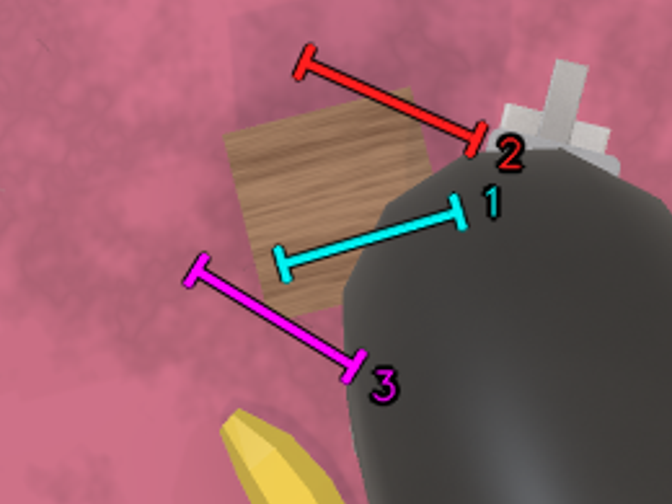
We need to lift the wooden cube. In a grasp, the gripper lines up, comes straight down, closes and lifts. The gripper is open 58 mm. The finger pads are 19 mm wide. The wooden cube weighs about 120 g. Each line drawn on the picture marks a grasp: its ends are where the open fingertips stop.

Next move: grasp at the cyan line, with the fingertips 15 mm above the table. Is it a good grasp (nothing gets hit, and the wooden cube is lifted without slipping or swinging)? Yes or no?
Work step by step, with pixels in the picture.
Open fingertips: [282, 264] and [458, 212]
Way in: a finger hits the wooden cube at [248, 236].
Answer: No
